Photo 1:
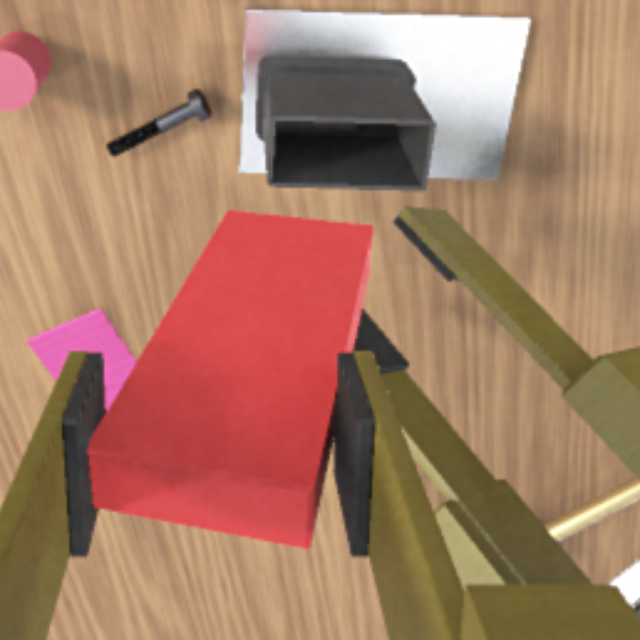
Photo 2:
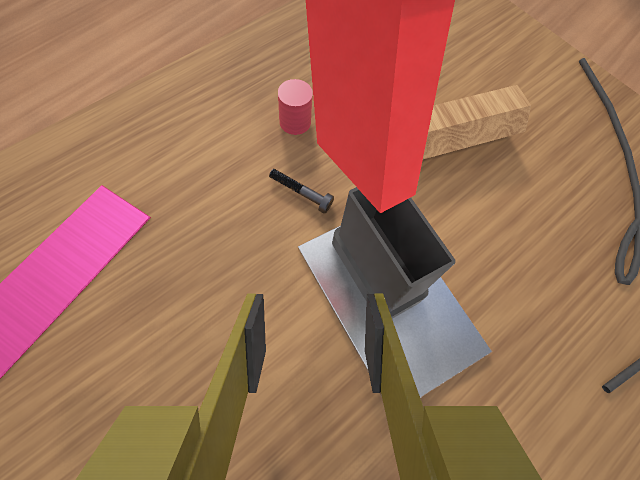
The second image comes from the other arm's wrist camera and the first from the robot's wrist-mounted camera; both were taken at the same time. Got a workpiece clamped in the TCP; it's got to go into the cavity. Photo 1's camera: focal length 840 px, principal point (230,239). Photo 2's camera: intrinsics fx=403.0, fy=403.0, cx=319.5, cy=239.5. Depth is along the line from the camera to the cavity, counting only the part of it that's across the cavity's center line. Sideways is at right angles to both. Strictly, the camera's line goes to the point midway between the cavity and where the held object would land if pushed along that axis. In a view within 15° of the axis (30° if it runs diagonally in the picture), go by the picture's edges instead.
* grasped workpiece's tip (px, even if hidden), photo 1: (298,239)
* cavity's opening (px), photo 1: (350,154)
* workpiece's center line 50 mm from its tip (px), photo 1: (248,367)
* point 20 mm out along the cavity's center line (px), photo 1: (360,188)
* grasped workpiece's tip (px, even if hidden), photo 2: (363,169)
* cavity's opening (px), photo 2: (400,225)
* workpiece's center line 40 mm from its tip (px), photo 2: (369,29)
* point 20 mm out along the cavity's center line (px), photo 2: (417,196)
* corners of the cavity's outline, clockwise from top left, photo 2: (352,192), (390,174), (452,261), (411,283)
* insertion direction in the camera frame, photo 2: [-0.06, 0.39, 0.92]
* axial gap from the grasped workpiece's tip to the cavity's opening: 24.2 mm
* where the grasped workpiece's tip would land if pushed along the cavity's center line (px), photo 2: (352,208)
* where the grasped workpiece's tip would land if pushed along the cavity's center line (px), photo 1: (292,194)
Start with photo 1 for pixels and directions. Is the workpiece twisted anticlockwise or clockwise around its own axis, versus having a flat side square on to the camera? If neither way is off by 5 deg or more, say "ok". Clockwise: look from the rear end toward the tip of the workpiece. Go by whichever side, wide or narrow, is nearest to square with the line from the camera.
anticlockwise
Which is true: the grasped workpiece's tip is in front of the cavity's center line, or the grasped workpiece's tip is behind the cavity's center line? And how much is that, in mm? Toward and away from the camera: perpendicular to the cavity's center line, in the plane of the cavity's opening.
behind, 7.1 mm
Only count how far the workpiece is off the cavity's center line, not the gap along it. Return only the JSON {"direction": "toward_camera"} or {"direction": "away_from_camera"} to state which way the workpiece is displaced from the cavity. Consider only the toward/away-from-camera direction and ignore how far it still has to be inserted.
{"direction": "away_from_camera"}
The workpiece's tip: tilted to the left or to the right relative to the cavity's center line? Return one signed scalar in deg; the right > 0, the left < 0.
13
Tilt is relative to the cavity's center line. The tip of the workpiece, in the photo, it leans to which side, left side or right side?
right
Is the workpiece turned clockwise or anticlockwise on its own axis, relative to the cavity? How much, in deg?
anticlockwise, 2 deg
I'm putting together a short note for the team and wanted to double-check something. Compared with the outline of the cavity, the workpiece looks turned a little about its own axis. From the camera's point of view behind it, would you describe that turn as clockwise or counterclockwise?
Counterclockwise
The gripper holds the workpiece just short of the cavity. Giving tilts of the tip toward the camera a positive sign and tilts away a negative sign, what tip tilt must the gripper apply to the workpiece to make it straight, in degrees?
+4°
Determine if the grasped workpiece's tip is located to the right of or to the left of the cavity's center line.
left
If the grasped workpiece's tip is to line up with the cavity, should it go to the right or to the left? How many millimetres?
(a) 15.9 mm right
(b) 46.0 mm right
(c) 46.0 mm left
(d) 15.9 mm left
a
